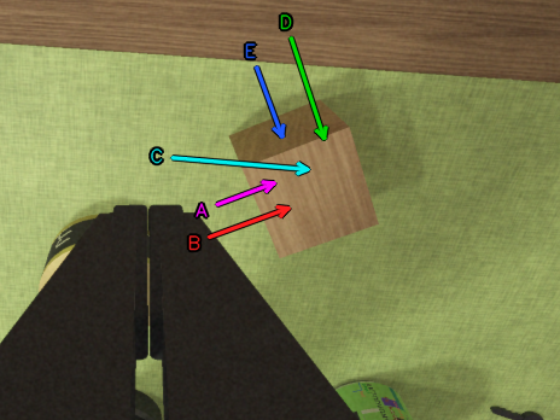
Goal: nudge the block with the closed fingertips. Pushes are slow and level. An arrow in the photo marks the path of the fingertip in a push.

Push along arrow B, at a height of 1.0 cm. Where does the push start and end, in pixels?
From [209, 237] to [288, 208]

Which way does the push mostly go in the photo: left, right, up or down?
right

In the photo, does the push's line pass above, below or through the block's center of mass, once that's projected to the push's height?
Below it

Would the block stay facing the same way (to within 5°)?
No
